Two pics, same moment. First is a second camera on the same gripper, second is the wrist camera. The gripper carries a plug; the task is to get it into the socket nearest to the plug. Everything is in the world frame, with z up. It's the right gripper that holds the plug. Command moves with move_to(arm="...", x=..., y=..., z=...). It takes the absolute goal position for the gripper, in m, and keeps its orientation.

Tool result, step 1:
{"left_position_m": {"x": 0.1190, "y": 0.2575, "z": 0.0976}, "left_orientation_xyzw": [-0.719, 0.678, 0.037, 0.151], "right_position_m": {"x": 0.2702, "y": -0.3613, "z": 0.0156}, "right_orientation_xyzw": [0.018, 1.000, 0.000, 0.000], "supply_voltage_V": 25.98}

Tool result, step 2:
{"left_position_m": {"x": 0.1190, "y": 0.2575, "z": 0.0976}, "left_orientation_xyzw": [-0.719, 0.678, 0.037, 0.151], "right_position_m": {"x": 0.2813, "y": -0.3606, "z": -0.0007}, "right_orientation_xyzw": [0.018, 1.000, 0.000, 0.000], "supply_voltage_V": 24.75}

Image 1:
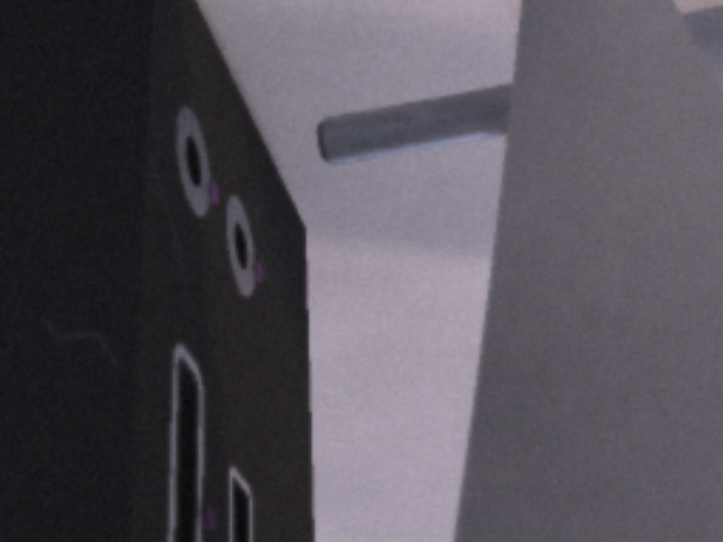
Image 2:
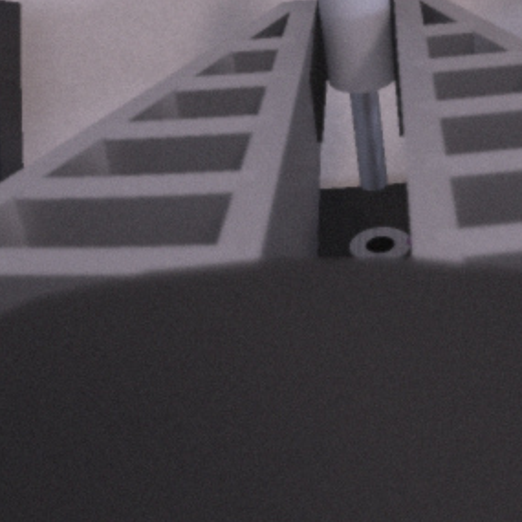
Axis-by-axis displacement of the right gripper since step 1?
{"x": 0.0111, "y": 0.0007, "z": -0.0163}

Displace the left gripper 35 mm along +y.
move_to(arm="left", x=0.1190, y=0.2925, z=0.0976)
